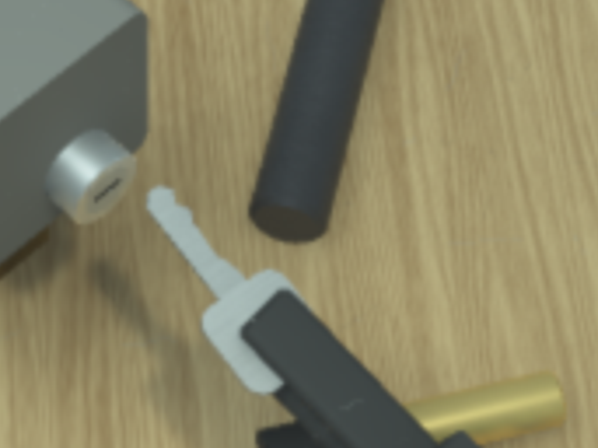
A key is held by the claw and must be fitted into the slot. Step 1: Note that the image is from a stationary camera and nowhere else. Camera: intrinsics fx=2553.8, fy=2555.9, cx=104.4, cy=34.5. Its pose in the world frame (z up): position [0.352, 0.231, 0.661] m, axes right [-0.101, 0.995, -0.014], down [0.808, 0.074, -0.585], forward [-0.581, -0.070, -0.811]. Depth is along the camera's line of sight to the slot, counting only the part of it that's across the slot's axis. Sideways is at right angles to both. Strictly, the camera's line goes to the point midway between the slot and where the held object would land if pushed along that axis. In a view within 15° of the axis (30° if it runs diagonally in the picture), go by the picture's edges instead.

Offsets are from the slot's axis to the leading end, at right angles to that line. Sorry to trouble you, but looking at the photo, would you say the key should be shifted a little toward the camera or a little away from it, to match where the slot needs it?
toward
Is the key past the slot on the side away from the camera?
Yes
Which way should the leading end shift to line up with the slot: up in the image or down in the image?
down
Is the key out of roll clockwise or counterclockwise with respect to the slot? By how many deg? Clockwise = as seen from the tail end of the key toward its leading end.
Can't tell exactly from this view: somewhere between 11.0° clockwise and 36.0° counterclockwise. I'd look again from closer, or from another side.
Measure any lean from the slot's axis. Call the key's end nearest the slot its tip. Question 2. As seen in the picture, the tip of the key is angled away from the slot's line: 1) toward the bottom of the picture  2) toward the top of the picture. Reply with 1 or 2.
2
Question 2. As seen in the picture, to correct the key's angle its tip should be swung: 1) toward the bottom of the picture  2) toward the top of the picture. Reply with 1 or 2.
1
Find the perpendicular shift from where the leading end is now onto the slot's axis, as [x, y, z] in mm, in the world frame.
[7.9, -6.7, 4.6]
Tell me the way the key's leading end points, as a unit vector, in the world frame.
[-0.70, -0.67, 0.25]
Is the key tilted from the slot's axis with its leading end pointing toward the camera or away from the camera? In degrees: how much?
toward, 11.2°
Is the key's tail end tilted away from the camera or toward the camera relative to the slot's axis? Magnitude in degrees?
away, 11.2°
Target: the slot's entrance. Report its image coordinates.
(106, 190)
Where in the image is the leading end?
(153, 190)
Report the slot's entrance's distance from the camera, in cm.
63.6 cm
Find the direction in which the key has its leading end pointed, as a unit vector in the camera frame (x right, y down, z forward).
[-0.60, -0.76, 0.25]
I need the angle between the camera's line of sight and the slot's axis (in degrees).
66.8°
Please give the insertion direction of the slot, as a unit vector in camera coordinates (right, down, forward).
[-0.69, -0.58, 0.43]
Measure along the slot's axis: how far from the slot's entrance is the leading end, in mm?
6 mm
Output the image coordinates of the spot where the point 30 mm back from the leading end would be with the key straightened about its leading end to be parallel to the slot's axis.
(238, 264)
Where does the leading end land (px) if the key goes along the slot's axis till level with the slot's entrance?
(136, 176)
